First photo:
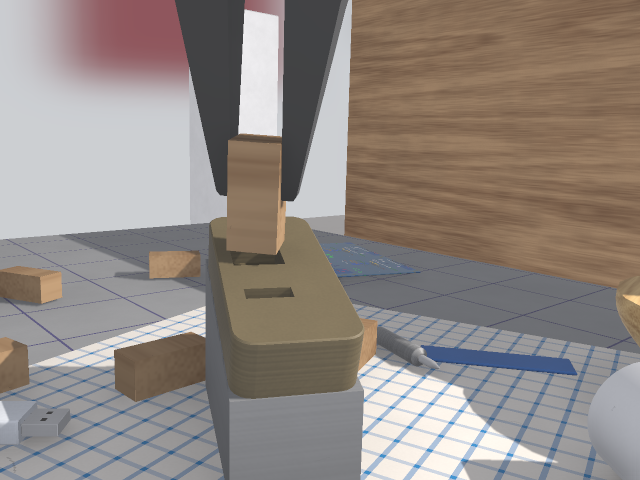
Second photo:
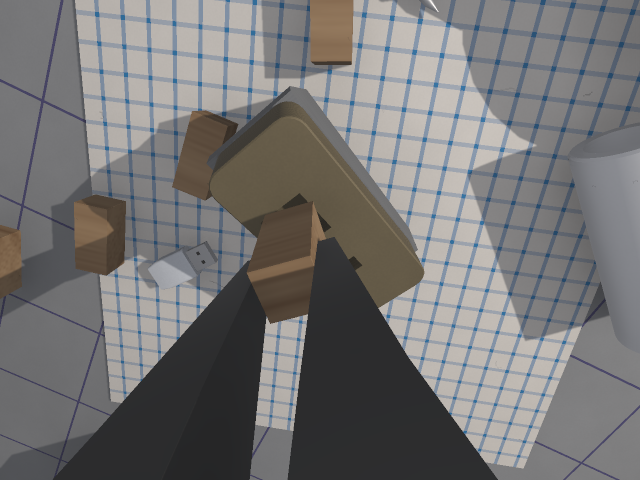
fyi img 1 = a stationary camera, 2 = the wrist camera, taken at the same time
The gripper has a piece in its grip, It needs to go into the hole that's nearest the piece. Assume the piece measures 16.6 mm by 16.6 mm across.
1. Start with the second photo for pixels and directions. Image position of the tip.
[296, 229]
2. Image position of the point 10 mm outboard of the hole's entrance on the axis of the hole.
[297, 241]
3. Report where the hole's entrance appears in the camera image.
[296, 225]
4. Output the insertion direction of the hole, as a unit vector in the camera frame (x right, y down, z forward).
[-0.09, -0.54, 0.84]
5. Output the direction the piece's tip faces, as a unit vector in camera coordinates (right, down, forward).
[0.00, -0.45, 0.89]
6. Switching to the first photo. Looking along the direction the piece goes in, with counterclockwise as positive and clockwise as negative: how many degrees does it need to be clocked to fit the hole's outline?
21°
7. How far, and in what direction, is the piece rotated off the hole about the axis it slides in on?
21 degrees clockwise
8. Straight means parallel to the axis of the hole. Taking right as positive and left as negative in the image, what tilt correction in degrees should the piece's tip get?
-2°
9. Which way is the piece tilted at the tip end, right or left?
Right
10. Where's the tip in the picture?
[256, 245]
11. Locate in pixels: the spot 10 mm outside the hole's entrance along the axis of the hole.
[257, 226]
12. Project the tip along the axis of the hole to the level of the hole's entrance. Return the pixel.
[256, 252]
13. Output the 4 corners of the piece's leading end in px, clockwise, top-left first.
[238, 235], [284, 240], [276, 255], [226, 250]
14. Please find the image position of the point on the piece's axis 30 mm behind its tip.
[259, 158]
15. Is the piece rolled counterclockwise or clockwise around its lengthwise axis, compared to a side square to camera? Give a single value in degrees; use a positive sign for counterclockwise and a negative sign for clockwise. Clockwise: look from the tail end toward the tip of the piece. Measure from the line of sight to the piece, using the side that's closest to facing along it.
-12
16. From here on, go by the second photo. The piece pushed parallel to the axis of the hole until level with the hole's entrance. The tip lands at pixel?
[296, 225]
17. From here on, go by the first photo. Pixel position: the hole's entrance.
[255, 252]
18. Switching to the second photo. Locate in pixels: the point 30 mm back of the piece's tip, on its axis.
[291, 277]
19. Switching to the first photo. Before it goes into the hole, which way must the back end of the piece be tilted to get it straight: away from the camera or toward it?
The back end must be tilted 8° toward the camera.
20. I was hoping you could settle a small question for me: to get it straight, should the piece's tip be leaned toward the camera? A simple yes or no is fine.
No
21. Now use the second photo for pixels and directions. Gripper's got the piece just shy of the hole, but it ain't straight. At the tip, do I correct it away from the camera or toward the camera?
Toward
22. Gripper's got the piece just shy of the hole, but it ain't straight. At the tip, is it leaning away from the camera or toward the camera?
Away
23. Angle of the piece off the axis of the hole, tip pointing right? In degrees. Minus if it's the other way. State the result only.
5
